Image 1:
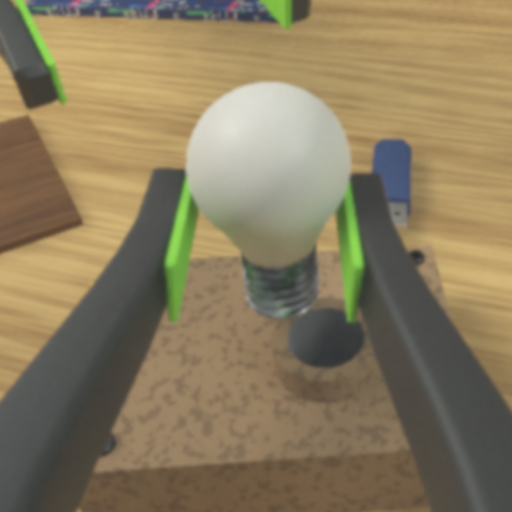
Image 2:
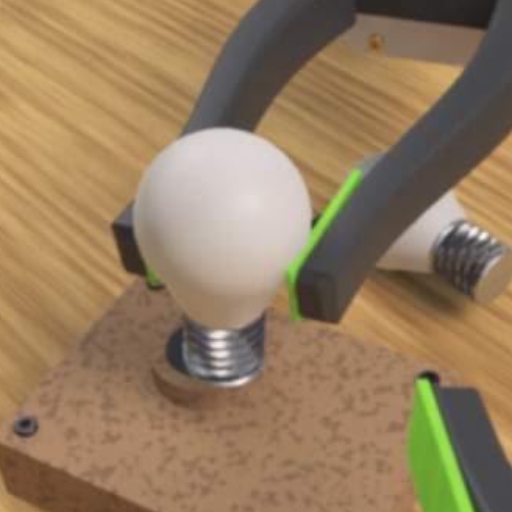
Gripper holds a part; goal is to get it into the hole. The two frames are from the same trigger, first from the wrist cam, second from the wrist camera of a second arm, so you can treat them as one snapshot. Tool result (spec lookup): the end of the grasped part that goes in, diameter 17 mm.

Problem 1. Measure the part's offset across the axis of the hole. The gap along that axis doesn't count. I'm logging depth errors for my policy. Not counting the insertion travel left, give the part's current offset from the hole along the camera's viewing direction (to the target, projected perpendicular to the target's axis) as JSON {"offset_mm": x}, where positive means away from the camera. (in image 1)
{"offset_mm": 7}

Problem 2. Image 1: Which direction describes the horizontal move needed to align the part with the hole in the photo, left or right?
Right

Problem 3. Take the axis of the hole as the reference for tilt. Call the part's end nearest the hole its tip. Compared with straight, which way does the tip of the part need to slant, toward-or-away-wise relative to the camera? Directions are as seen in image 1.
Toward the camera

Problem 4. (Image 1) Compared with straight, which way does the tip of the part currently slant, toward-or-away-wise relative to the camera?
Away from the camera

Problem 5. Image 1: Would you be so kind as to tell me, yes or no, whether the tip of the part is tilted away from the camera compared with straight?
Yes
